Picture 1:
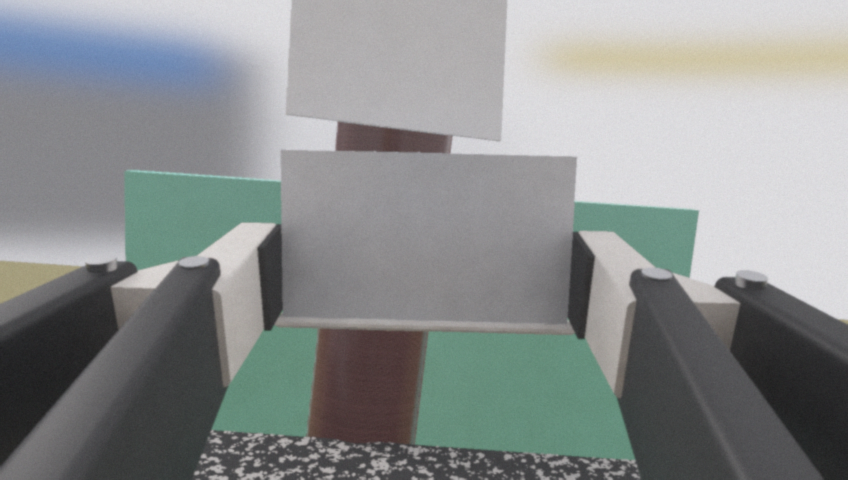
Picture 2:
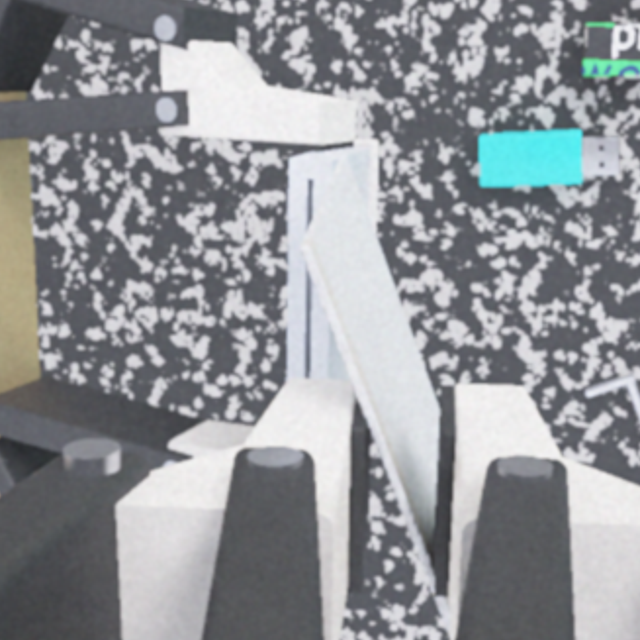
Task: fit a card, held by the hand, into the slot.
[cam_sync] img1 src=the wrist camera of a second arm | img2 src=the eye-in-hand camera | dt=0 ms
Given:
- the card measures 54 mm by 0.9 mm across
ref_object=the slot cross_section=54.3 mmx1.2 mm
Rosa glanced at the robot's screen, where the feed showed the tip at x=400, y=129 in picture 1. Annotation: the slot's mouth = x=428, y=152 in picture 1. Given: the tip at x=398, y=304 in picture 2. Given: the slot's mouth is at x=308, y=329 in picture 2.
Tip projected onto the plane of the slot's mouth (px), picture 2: x=403, y=298
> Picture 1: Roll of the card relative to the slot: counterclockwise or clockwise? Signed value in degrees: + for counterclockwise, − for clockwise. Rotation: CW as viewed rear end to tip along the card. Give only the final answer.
21.7
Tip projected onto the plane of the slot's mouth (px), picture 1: x=400, y=152
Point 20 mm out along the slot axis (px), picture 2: x=279, y=356
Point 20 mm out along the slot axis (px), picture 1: x=430, y=54
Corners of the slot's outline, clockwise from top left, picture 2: x=306, y=184, x=313, y=184, x=309, y=465, x=302, y=465
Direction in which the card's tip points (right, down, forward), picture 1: [-0.05, 1.00, -0.02]
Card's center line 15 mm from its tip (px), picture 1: x=403, y=66
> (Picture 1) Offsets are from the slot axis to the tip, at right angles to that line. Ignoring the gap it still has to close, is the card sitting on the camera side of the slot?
No
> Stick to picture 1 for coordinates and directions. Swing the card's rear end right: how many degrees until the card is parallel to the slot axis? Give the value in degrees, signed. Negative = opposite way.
-1.6
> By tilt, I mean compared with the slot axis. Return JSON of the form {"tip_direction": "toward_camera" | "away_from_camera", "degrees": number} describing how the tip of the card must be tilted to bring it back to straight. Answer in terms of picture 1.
{"tip_direction": "away_from_camera", "degrees": 9.6}
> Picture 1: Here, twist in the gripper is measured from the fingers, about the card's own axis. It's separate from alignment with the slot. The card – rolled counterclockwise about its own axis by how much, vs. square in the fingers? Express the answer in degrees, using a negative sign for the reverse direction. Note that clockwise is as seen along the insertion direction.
21.5
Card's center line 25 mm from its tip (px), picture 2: x=398, y=341
